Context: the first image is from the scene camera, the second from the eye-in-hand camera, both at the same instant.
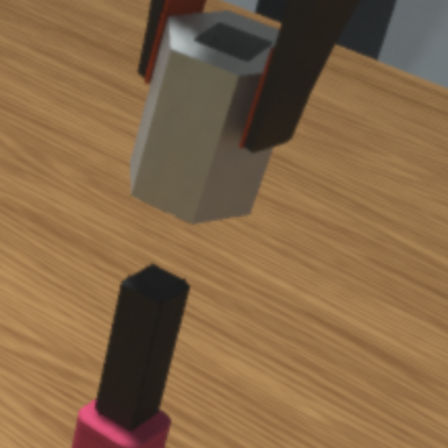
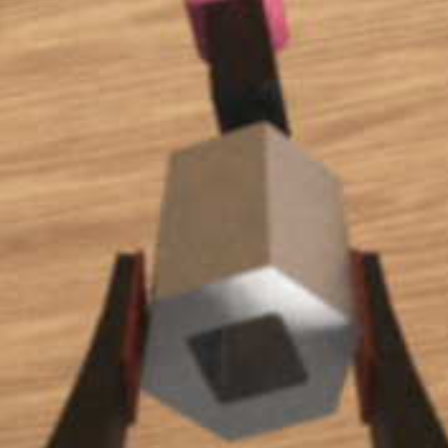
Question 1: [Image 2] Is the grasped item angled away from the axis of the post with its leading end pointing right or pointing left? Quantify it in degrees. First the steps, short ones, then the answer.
Leading end at (247, 204)
30 mm back along its center line: (248, 328)
If it were straight, that would be at (261, 326)
The difference has a component of 14.0 px left
At about 7.32 px/mm, that's 14.0 / 7.32 = 1.9 mm
Its back end leans asin(1.9 / 30) = 4° that way, so its leading end points right
Final answer: 4 degrees right
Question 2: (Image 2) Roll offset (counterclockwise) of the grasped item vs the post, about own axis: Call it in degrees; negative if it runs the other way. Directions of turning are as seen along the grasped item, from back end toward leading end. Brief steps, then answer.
Across its leading end, its midline runs from (162, 230) to (334, 178)
Matched to the post, that would run from (158, 220) to (337, 189)
So it's rolled about 8° counterclockwise
Final answer: 8
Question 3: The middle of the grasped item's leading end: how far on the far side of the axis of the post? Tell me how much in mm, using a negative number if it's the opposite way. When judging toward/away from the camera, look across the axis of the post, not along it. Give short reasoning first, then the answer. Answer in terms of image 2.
Image 2: leading end at (247, 204), post at (252, 121)
Image 1: leading end at (188, 188), post at (157, 277)
Let g be the gap along the axis, d the offset away from image 2's camera, and s the offset to the right in image 2
s ≈ -2.6 mm
In image 2 it looks 12.9 mm out along the axis: 0.49 g + 0.87 d + 0.01 s = 12.9
In image 1 it looks 21.3 mm out along the axis: 0.85 g + 0.43 d + 0.3 s = 21.3
Solving: g = 25.8 mm, d = 0.3 mm
Final answer: 0.3
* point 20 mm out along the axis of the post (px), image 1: (173, 205)
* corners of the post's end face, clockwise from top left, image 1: (127, 275), (152, 261), (187, 279), (162, 294)
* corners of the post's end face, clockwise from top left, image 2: (217, 102), (275, 90), (286, 140), (229, 152)
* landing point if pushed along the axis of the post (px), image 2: (237, 124)
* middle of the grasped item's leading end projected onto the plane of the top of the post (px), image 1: (166, 282)
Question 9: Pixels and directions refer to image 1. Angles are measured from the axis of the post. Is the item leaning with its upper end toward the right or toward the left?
Its upper end is leaning toward the right.
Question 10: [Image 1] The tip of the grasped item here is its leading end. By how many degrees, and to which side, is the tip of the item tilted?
3° to the left
